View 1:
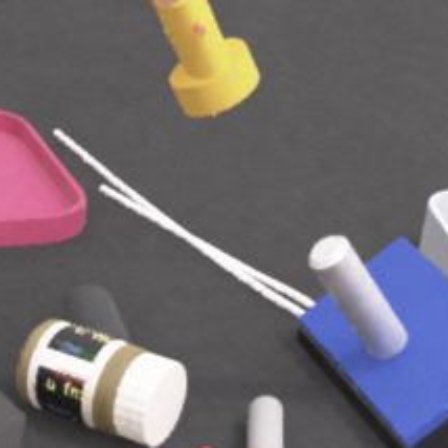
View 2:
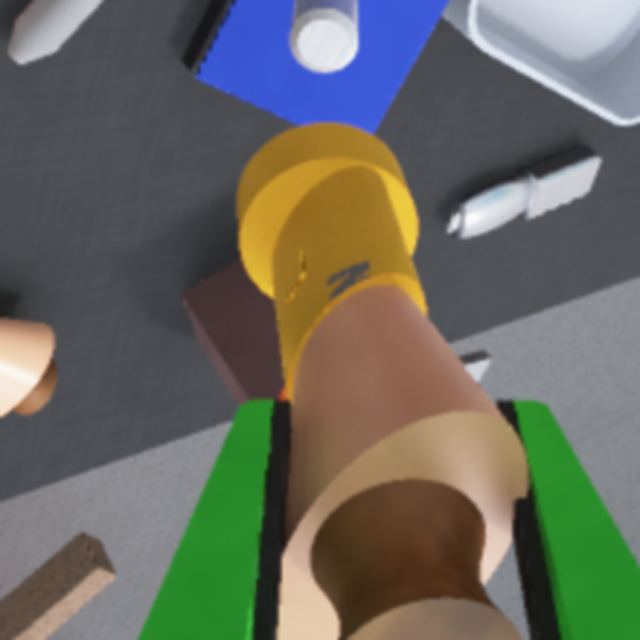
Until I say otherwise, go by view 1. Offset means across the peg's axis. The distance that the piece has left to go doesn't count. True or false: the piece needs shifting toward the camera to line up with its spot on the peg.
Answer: True

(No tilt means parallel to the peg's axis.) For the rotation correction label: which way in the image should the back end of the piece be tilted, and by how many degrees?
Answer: Left, 8°

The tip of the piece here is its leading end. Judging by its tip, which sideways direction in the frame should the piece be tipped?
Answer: Right

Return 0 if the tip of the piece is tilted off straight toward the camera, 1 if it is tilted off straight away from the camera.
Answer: 0

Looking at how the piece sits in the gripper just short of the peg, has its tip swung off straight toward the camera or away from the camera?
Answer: Its tip has swung 2° toward the camera.
